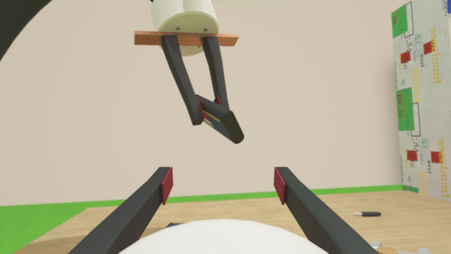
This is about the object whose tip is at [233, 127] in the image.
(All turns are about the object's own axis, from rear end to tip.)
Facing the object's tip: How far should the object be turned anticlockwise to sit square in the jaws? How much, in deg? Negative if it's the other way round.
-28
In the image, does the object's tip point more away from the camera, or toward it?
Toward
